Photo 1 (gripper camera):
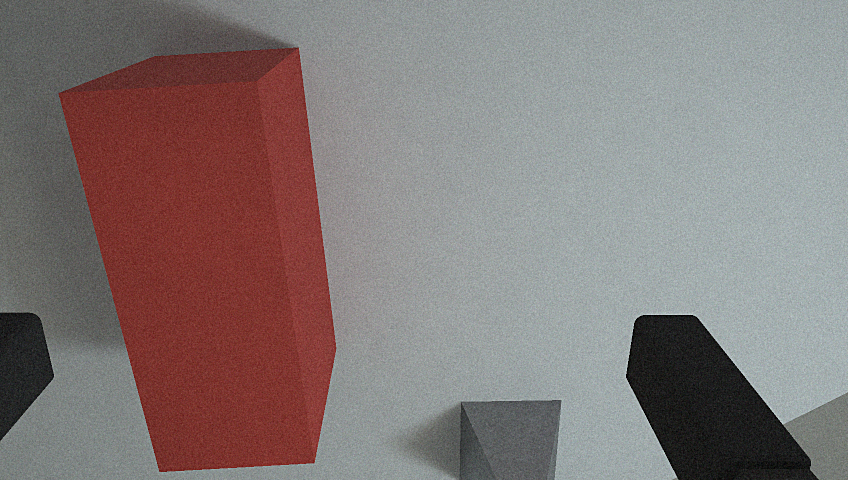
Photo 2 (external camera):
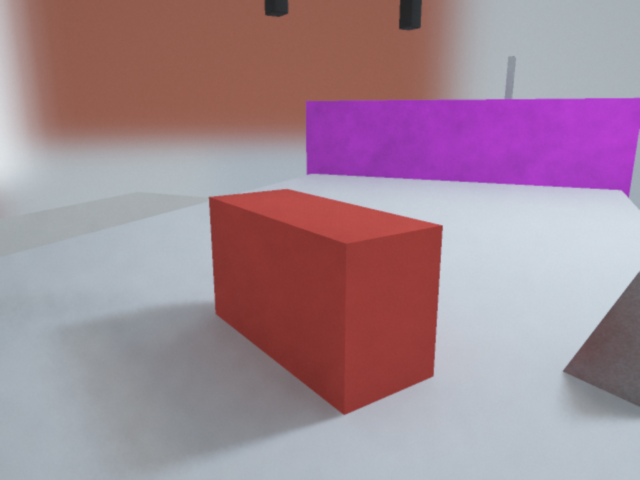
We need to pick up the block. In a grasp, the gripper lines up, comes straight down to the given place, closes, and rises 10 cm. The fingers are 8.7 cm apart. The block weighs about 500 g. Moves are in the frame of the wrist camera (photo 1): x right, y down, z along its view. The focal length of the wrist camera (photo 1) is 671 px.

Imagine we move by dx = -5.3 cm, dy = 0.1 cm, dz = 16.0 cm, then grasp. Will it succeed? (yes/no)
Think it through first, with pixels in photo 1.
Open fingertips: [144, 283] and [368, 284]
Their height above the table: 2.9 cm
Way in: clear.
The fingers overlap it by 4.6 cm from their tips.
Width at the pads: 5.5 cm
Once gripped, the pads press on it about 5° from head-on.
Weight: about 500 g
Center of mass: [231, 252], 1.7 cm horizontally from the middle of where it's gripped
The pads can hold that.
Answer: yes

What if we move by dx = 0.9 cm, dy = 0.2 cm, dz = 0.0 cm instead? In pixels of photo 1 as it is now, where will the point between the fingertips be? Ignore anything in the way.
[401, 358]

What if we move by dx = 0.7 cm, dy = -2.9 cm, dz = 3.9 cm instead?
[400, 179]
